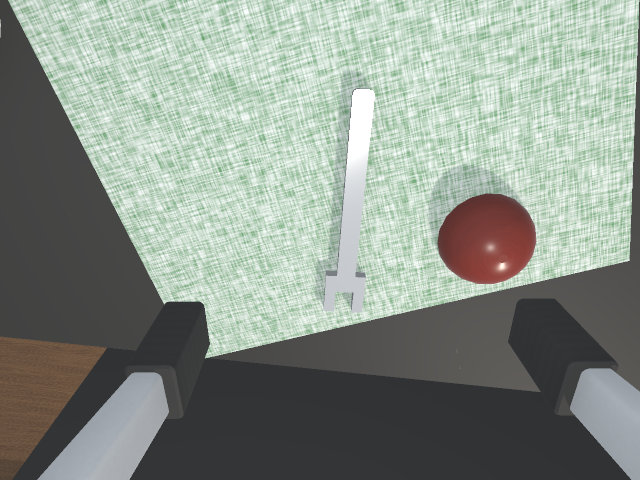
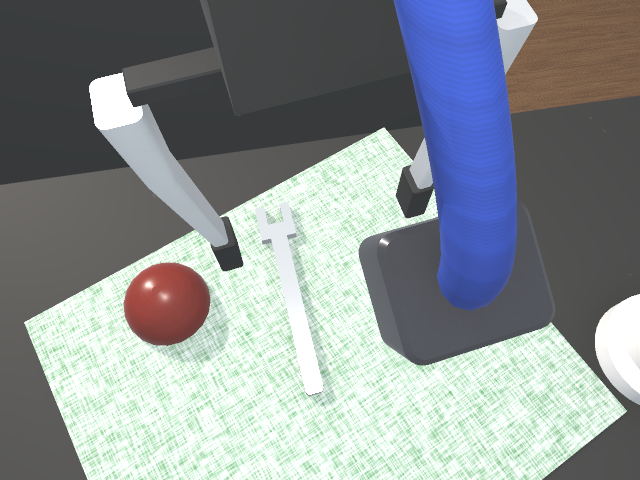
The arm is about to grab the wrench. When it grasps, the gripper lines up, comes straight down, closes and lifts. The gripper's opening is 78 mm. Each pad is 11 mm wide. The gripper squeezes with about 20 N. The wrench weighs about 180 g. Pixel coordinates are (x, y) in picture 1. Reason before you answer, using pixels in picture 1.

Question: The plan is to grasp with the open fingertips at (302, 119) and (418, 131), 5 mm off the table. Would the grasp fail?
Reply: Way in: clear.
The fingers overlap it by 3 mm from their tips.
Width at the pads: 14 mm
Once gripped, the pads press on it head-on.
Weight: about 180 g
Center of mass: (350, 221), 70 mm horizontally from the middle of where it's gripped
The pads can hold that.
Answer: No.
